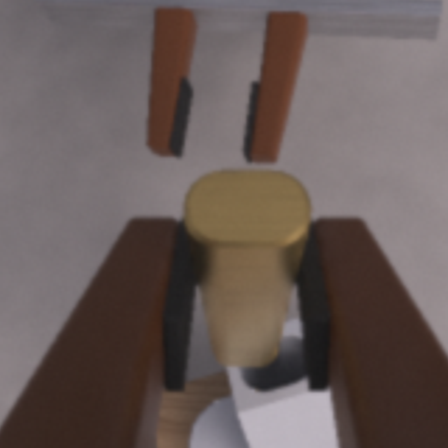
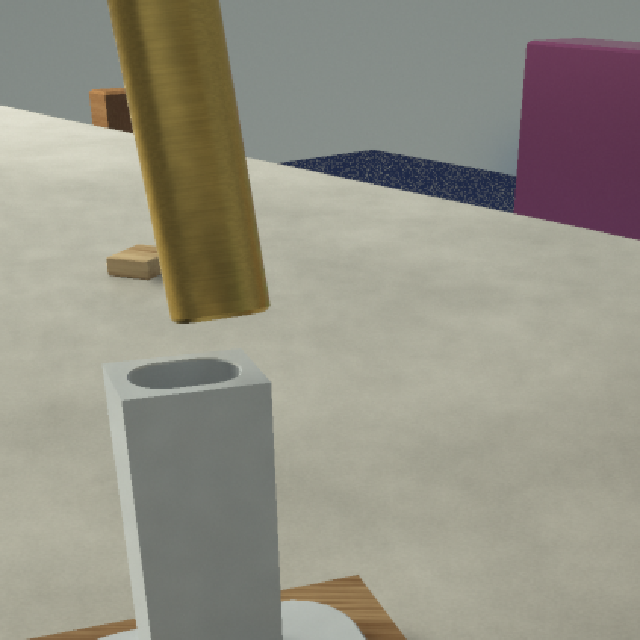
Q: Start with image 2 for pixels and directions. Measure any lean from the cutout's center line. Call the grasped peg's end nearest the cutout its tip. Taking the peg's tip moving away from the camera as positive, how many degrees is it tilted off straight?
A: -13°

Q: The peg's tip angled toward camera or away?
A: toward

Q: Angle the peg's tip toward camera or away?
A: away

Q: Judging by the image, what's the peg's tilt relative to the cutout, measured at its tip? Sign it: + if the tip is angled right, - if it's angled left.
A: 6°

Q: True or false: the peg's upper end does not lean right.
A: true

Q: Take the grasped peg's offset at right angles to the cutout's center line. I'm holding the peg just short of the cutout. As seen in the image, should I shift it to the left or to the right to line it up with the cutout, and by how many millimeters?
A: To the left, 5.1 mm
